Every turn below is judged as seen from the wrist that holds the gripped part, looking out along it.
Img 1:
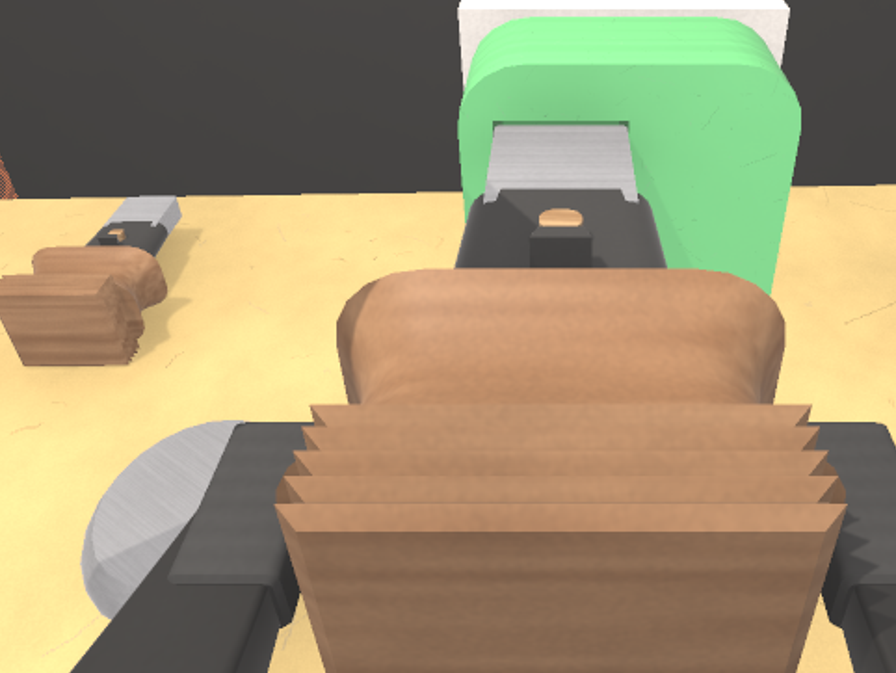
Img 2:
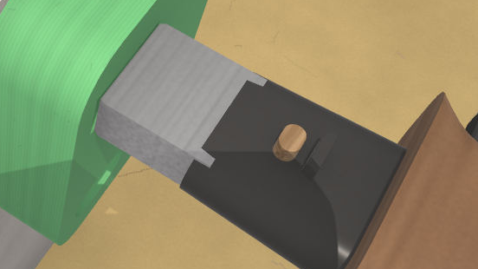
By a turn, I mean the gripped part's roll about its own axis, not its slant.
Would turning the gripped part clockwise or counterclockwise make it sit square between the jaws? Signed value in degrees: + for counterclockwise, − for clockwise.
0
